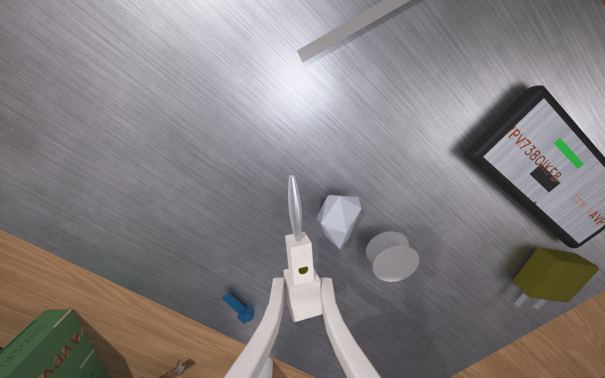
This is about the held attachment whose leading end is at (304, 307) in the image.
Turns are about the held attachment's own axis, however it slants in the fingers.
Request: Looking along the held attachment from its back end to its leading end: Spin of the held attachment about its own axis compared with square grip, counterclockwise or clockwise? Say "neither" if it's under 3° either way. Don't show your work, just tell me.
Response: Counterclockwise

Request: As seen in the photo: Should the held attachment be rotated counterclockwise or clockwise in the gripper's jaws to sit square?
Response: Clockwise

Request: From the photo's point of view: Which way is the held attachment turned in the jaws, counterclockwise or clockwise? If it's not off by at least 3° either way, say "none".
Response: Counterclockwise

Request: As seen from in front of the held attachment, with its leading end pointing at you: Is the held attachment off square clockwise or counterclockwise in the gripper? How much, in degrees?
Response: Clockwise, 15°

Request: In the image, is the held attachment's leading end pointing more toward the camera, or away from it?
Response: Away
